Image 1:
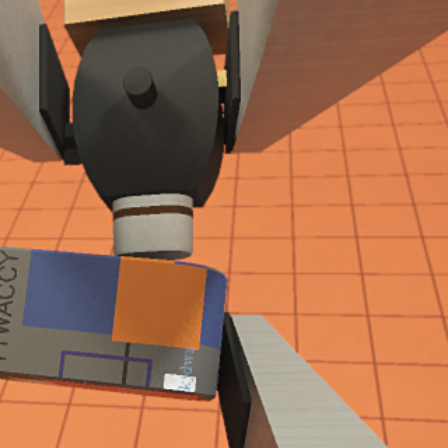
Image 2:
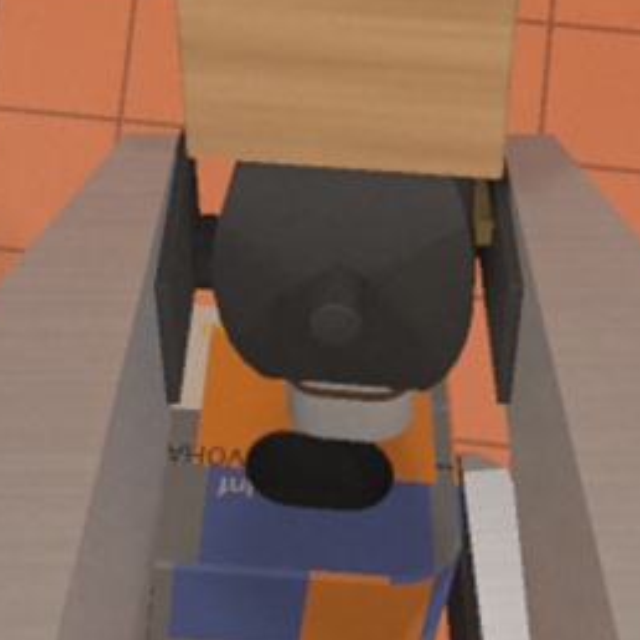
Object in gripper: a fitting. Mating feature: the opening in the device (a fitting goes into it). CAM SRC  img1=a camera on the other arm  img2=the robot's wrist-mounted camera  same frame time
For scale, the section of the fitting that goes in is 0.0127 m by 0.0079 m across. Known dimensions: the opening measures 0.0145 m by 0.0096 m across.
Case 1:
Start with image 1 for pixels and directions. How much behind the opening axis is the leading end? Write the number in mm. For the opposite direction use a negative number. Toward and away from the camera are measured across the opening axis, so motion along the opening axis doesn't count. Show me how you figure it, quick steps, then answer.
Image 1: leading end at (153, 256), opening at (132, 274)
Image 2: leading end at (349, 411), opening at (319, 468)
Let g be the gap along the axis, d the offset away from image 1's camera, and s the offset to the right in image 1
s ≈ 2.8 mm
In image 1 it looks 3.2 mm out along the axis: 0.98 g - 0.19 d = 3.2
In image 2 it looks 6.0 mm out along the axis: 0.67 g + 0.73 d + 0.14 s = 6.0
Solving: g = 4.0 mm, d = 4.0 mm
So: +4.0
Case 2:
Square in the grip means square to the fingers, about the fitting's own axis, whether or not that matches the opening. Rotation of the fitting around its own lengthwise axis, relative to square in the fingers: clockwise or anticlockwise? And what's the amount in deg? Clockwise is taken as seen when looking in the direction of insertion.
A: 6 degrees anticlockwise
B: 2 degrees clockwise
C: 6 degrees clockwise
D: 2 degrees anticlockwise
C
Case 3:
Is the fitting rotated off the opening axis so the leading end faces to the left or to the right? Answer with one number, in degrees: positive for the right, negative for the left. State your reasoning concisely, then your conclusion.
Leading end at (153, 256)
30 mm back along its center line: (150, 74)
If it were straight, that would be at (172, 75)
The difference has a component of 21.9 px to the left
At about 6.19 px/mm, that's 21.9 / 6.19 = 3.5 mm
Its rear end leans asin(3.5 / 30) = 7° that way, so its leading end points to the right
So: +7
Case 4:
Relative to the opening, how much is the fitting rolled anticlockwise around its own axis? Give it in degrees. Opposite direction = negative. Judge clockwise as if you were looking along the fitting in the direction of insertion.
-6
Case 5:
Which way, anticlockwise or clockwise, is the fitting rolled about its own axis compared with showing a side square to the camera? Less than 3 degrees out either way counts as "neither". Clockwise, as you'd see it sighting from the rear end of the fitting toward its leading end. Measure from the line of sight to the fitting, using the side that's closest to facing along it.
clockwise
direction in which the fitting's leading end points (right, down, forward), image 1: [0.01, 0.99, -0.10]
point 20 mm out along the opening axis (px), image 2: (344, 318)
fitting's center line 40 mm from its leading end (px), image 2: (353, 68)
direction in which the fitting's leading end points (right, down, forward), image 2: [-0.01, 0.80, 0.60]
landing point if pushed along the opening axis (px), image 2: (345, 438)
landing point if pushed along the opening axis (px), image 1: (150, 281)
